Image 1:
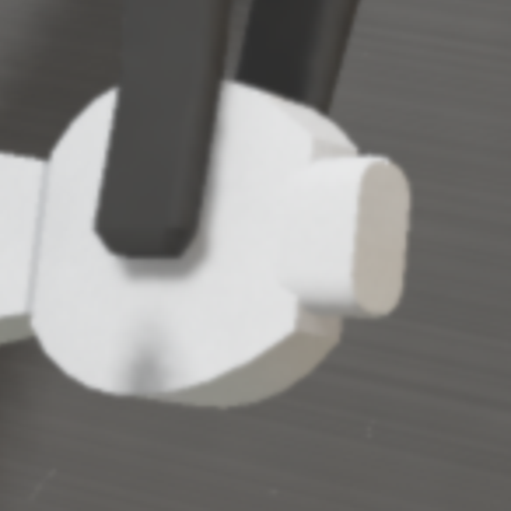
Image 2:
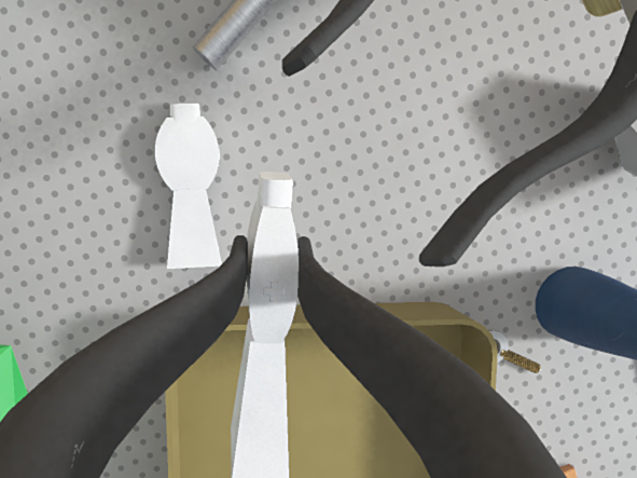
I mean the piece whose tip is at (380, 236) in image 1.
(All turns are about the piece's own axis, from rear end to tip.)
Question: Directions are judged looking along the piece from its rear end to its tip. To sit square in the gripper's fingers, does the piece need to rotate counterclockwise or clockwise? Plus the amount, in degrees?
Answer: counterclockwise, 4.5 deg
